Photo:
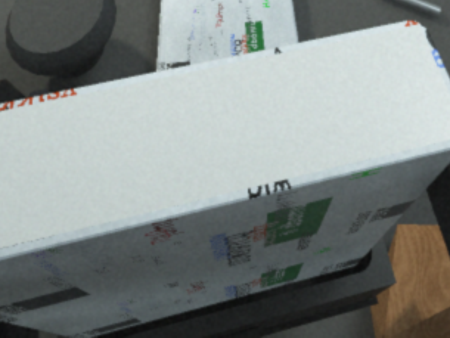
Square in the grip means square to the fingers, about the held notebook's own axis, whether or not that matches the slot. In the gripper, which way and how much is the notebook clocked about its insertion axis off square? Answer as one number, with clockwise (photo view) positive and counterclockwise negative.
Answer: -11°

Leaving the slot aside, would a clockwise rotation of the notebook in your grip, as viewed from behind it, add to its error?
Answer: No

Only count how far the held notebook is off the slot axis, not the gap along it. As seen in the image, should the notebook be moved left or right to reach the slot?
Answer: Right

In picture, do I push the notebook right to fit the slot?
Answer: Yes

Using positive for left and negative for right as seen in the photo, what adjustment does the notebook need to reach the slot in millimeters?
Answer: -1 mm

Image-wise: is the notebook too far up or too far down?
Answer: Too far down
